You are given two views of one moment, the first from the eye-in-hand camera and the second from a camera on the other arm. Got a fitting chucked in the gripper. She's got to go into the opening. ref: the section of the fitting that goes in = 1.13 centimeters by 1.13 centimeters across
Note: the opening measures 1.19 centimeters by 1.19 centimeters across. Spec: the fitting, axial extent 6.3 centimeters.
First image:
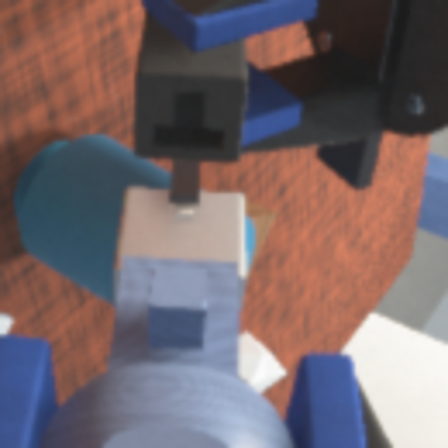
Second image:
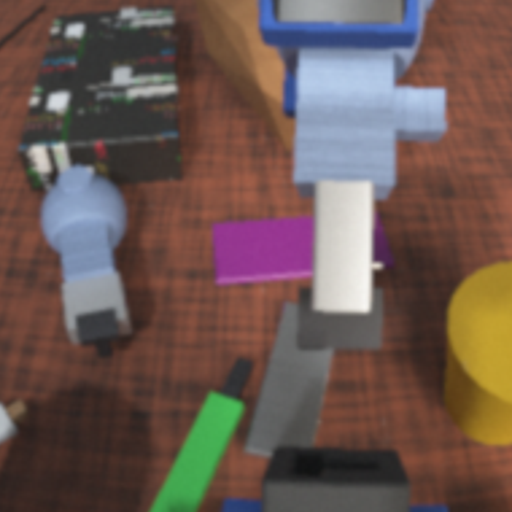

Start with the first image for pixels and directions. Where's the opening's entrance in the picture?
[188, 120]

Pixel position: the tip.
[185, 185]

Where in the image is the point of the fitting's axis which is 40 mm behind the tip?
[171, 400]

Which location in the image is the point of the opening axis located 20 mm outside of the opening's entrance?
[184, 197]

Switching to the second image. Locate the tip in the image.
[339, 347]

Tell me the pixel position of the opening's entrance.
[336, 463]

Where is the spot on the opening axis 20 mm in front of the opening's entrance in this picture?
[340, 327]

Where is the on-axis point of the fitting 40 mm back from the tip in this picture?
[345, 73]

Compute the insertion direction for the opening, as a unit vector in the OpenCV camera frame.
[-0.03, 0.97, -0.24]

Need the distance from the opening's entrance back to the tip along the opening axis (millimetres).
17 mm

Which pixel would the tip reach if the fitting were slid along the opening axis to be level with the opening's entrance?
[336, 463]

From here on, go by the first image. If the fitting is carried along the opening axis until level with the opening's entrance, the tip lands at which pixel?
[188, 120]

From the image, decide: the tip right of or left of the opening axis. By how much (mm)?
0 mm

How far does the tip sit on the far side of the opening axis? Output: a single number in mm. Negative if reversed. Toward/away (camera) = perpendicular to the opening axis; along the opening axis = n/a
0

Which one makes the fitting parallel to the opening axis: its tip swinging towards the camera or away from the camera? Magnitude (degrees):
0 degrees

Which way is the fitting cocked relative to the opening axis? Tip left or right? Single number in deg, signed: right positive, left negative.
0
